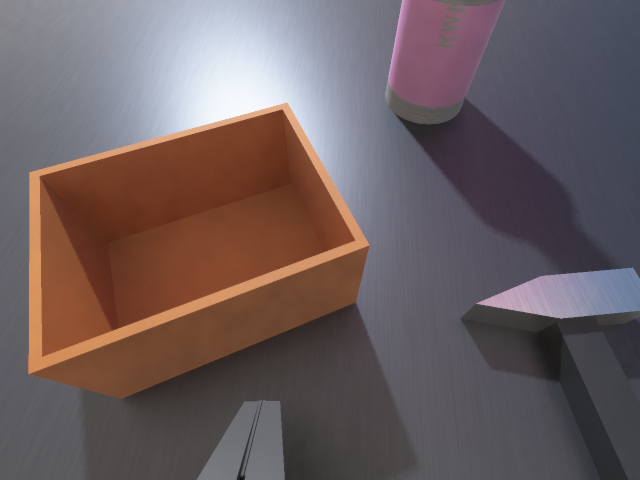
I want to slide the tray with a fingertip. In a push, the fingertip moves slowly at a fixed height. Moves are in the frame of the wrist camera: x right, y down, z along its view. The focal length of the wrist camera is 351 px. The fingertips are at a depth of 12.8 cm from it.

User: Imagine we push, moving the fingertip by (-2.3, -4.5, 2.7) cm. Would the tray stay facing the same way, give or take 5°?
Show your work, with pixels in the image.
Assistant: The push goes from (263, 413) to (221, 280).
In the image, it goes mostly up.
The center of mass is at (211, 249). Projected to the push's height, it's at (205, 239).
The push's line passes through the center of mass.
Pushing up, through the center of mass, slides it with almost no turn.
Answer: Yes.

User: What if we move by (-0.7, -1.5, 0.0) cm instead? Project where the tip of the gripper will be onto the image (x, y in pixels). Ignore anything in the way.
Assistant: (244, 373)

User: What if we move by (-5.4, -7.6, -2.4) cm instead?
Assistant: (66, 196)

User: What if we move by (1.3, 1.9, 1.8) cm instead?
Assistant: (301, 437)

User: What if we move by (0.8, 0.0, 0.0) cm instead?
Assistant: (286, 413)
